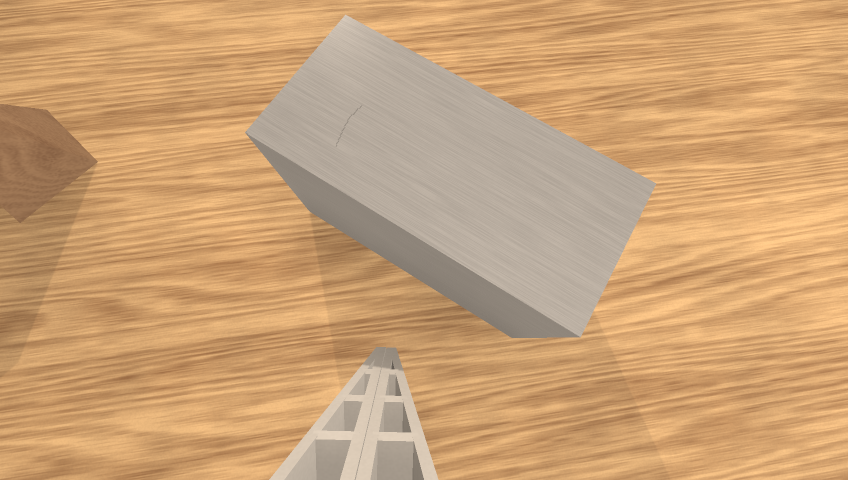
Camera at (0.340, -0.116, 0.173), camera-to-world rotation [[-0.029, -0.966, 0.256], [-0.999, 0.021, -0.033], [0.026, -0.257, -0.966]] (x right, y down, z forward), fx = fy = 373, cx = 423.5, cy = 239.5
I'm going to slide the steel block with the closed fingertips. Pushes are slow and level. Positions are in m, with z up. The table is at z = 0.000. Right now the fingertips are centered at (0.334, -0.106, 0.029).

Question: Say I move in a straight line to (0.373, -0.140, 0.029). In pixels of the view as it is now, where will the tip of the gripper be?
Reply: (471, 251)

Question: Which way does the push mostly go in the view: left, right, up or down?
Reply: up

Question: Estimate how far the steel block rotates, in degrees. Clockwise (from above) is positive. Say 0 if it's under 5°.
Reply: -17

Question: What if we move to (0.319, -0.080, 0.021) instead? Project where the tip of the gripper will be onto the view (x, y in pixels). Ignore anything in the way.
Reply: (318, 401)

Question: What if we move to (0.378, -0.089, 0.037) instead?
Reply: (338, 236)

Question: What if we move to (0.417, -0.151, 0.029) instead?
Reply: (491, 151)

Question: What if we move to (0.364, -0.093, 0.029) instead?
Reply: (352, 278)

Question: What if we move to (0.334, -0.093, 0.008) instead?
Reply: (360, 356)

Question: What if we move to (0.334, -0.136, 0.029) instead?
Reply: (468, 355)
